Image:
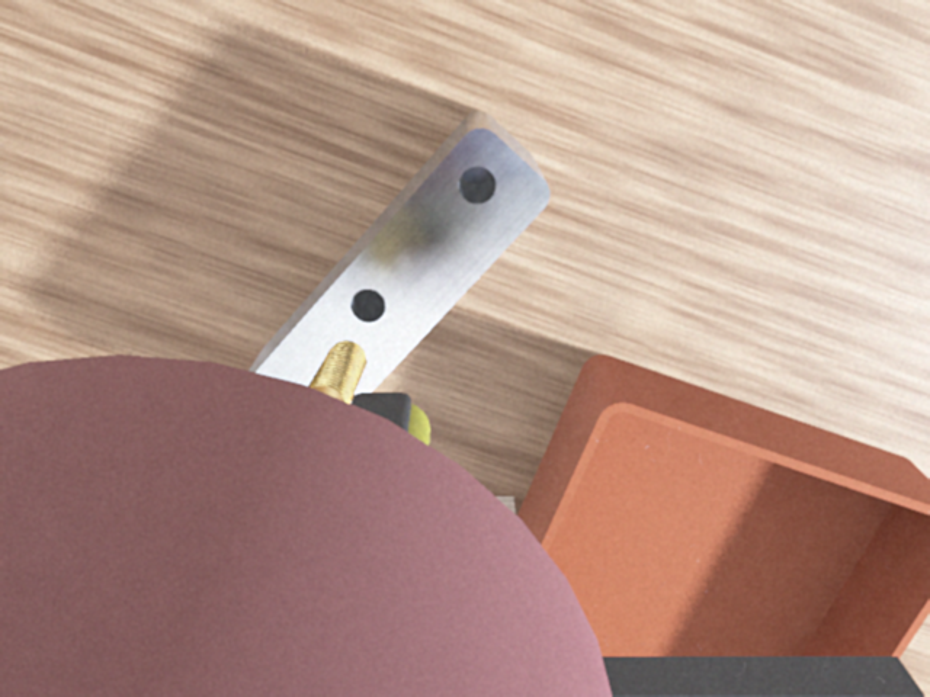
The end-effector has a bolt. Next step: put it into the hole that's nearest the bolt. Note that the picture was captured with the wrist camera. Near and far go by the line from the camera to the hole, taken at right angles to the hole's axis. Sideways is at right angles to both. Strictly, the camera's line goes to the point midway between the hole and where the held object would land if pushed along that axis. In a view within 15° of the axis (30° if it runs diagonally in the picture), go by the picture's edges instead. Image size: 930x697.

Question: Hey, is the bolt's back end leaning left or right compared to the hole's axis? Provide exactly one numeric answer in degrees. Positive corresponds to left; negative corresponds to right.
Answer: +3

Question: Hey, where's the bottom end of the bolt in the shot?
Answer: (347, 358)

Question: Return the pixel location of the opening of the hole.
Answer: (368, 305)

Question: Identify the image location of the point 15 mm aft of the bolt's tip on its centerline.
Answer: (332, 388)

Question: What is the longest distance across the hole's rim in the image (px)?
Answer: 36 px

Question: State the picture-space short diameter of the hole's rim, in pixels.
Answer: 34 px

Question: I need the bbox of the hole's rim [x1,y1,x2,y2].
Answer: [350, 288, 386, 322]

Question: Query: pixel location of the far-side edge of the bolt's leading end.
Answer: (341, 375)

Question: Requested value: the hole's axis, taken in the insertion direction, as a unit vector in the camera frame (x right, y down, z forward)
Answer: [0.02, -0.35, 0.94]

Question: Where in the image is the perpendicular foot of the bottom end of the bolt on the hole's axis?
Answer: (348, 358)

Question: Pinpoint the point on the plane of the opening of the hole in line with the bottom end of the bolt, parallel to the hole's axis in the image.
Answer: (368, 305)

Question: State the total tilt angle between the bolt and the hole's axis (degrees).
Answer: 3°
